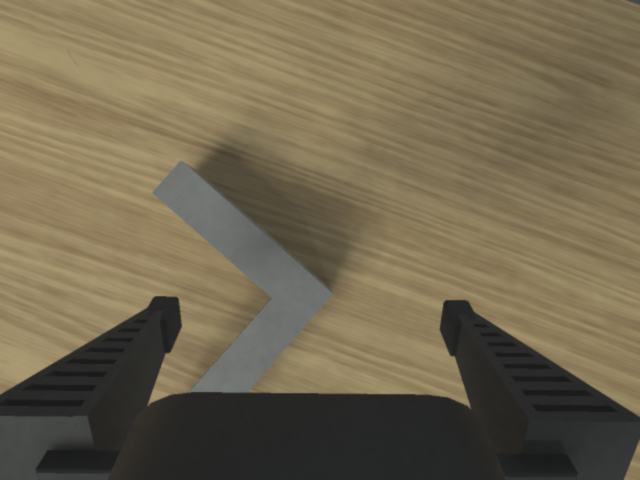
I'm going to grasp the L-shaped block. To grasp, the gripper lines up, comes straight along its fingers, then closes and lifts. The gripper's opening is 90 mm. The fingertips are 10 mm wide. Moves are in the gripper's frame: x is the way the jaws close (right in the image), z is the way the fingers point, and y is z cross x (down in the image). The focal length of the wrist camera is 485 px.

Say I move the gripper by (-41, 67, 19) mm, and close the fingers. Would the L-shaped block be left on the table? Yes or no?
Yes

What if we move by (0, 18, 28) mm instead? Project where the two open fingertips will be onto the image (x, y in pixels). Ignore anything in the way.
(202, 312) and (419, 315)

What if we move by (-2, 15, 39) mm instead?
(203, 292) and (411, 295)
